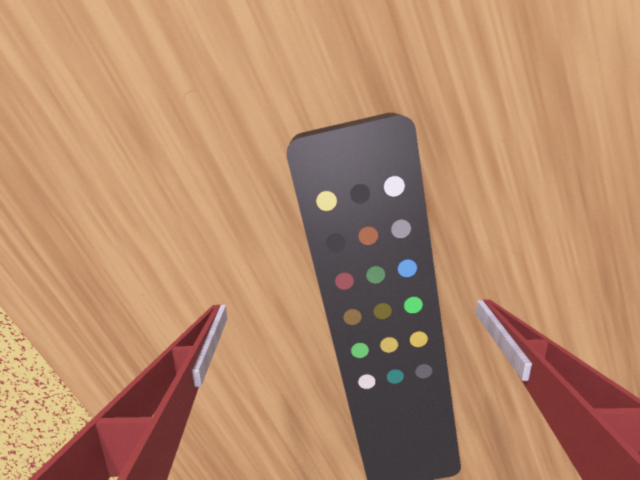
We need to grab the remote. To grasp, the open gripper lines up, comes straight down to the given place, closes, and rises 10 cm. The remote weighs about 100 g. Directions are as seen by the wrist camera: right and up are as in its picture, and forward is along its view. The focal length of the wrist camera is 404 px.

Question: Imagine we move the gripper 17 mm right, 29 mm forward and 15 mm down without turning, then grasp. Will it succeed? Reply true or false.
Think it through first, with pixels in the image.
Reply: Open fingertips: (284, 334) and (490, 330)
Their height above the table: 12 mm
Way in: clear.
The fingers overlap it by 6 mm from their tips.
Width at the pads: 45 mm
Once gripped, the pads press on it about 10° from head-on.
Weight: about 100 g
Center of mass: (384, 324), 3 mm horizontally from the middle of where it's gripped
The pads can hold that.
Answer: true

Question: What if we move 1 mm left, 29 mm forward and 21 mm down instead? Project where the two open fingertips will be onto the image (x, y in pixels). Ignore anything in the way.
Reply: (241, 349) and (447, 345)

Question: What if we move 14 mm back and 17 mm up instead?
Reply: (217, 266) and (492, 261)

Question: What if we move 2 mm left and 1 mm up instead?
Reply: (222, 309) and (471, 304)

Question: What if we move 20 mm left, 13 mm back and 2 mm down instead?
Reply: (154, 323) and (428, 318)

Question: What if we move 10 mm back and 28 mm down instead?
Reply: (219, 403) and (488, 398)
